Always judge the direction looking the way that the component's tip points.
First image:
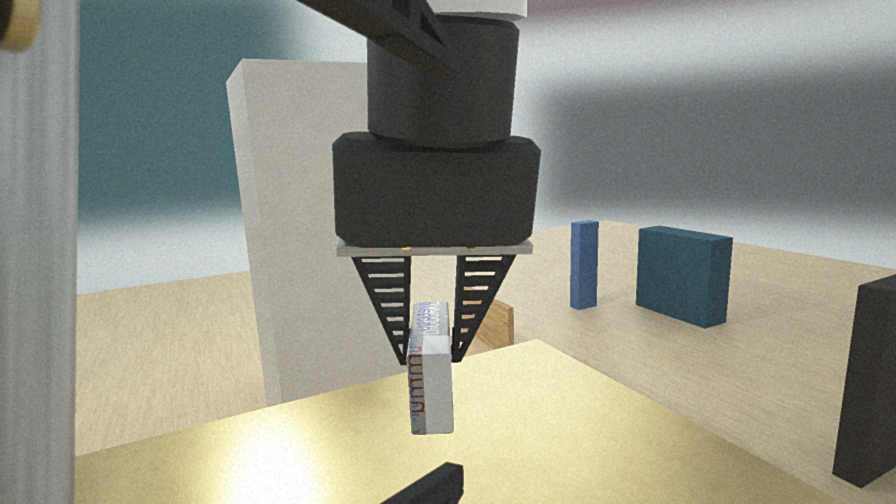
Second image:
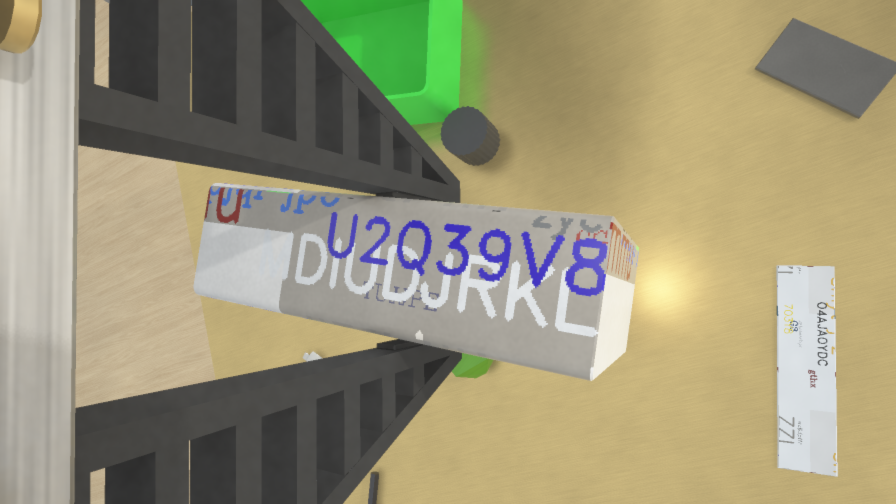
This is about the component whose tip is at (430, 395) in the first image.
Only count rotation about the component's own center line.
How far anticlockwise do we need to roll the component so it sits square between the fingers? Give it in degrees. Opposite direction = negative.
4
